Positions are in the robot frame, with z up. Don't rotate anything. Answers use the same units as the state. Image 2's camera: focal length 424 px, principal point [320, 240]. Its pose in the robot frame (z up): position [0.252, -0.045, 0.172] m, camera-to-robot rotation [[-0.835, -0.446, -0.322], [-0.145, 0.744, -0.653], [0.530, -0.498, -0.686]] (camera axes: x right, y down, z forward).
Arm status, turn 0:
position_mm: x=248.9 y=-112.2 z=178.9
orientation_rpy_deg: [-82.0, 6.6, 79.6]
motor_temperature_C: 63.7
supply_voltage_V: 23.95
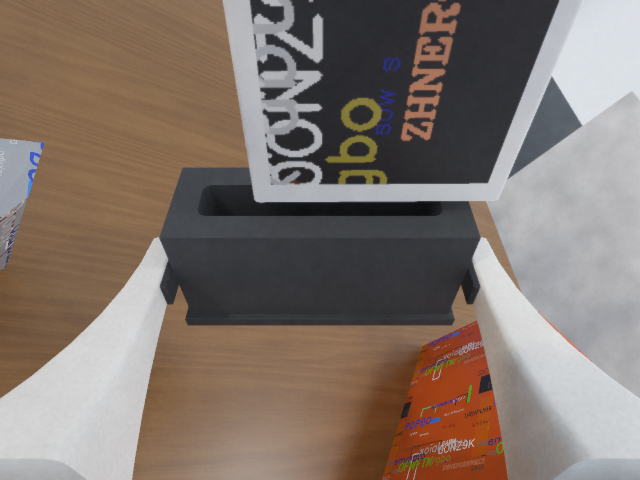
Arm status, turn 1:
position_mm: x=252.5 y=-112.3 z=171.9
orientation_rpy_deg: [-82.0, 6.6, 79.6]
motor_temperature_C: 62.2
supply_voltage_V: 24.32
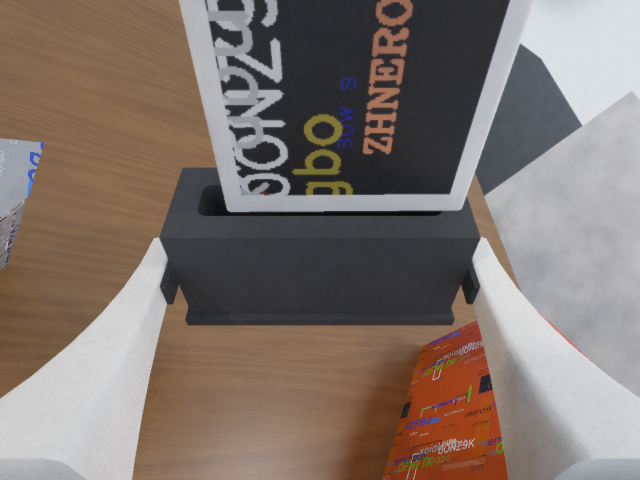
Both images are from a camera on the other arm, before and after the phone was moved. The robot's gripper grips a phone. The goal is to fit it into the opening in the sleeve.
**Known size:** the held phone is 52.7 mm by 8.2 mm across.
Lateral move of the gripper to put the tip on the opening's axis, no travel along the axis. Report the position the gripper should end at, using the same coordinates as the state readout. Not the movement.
x=257.1 y=-111.3 z=169.0
